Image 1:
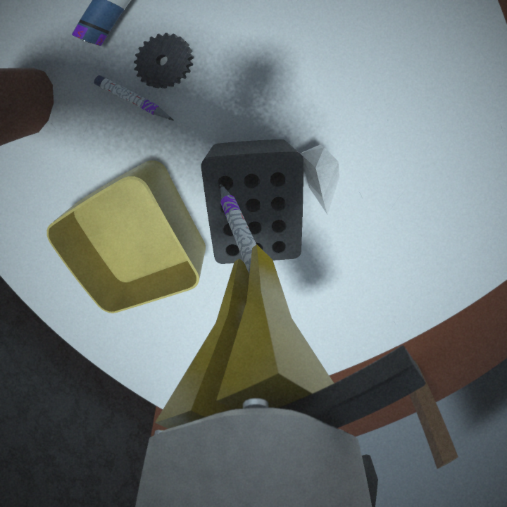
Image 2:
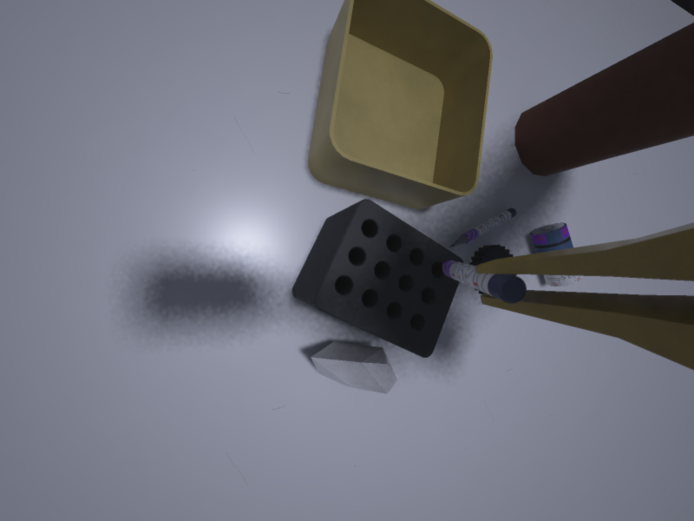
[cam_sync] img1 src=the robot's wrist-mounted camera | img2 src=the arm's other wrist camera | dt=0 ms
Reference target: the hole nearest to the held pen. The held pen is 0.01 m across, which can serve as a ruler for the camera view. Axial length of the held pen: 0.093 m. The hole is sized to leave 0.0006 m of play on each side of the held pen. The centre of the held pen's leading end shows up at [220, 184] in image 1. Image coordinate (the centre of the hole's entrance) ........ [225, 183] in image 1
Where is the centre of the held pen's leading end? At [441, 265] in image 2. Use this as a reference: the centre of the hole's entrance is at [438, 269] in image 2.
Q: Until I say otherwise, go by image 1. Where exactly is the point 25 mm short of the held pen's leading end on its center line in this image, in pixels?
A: [230, 206]
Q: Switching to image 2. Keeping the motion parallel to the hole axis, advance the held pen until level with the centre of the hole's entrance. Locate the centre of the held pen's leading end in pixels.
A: [440, 265]
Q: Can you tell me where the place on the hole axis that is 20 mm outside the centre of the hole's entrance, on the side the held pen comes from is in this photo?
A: [460, 269]
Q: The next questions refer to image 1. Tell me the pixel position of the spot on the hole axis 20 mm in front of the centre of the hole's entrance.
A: [223, 192]
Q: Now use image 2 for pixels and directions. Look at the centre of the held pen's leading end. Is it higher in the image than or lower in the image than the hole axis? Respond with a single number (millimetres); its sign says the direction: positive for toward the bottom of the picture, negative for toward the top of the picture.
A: -3
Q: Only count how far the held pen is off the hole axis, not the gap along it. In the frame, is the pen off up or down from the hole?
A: up
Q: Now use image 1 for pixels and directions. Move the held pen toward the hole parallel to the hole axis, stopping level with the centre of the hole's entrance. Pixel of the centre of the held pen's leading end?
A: [220, 183]
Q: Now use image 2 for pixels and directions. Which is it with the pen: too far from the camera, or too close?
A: Too far from the camera, 1 mm.
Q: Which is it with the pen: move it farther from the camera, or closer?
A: Move it closer to the camera, 1 mm.
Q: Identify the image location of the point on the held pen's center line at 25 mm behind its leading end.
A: [453, 269]
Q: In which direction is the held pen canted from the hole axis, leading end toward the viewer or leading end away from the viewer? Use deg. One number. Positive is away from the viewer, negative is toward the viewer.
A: 25
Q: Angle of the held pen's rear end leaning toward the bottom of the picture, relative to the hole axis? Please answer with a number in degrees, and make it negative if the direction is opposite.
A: 6
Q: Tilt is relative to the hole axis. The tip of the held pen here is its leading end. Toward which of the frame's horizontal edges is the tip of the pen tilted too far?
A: Toward the top edge
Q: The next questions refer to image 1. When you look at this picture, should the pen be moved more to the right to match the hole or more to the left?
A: right
